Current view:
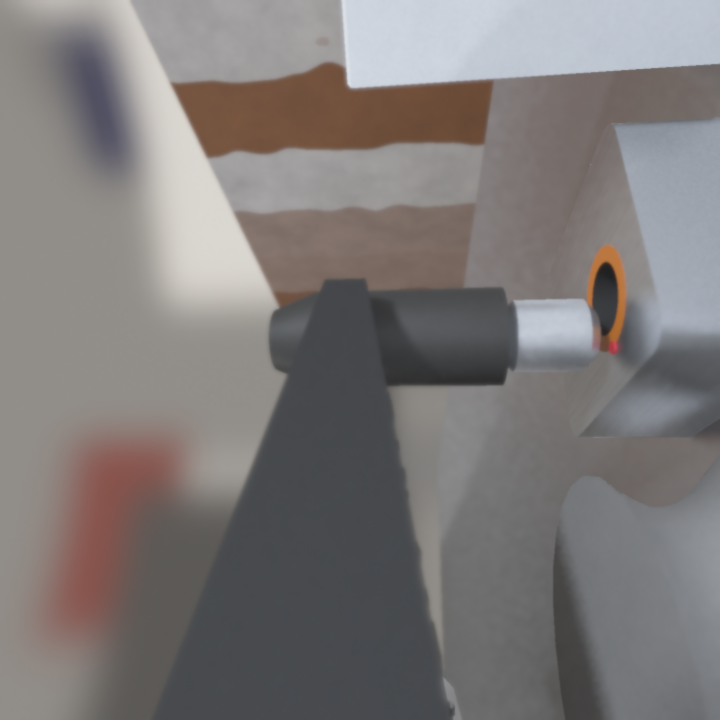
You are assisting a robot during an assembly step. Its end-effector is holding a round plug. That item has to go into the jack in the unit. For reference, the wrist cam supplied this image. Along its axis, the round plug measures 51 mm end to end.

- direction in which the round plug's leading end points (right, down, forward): [0.99, -0.01, -0.11]
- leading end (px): [592, 334]
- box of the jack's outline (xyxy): [592, 261, 618, 335]
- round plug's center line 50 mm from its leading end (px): [282, 339]
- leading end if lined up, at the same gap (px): [590, 299]
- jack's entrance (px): [604, 299]
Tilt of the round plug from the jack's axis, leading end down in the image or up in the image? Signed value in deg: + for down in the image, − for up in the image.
0
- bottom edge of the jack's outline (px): [604, 335]
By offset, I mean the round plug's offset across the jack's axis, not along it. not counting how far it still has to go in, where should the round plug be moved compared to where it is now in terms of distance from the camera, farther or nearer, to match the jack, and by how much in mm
farther, 0.9 mm
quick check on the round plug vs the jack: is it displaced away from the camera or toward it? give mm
toward the camera, 0.9 mm
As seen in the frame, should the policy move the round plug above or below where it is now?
Above
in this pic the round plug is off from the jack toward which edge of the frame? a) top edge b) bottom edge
b
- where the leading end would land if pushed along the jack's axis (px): [606, 334]
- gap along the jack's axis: 2.2 mm
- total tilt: 1 degree
